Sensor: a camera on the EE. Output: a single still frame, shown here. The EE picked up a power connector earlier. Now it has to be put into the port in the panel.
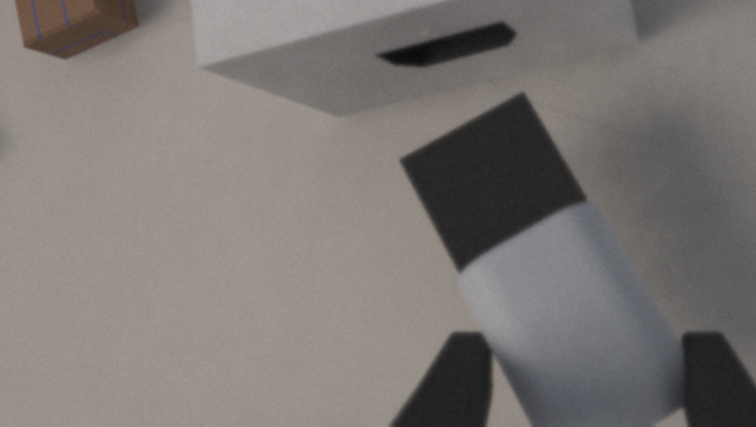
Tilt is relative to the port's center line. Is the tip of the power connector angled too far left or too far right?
Too far left
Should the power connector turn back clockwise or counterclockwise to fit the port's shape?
counterclockwise
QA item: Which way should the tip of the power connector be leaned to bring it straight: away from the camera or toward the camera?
The tip should be leaned 8° toward the camera.
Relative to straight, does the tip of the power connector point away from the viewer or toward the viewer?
away
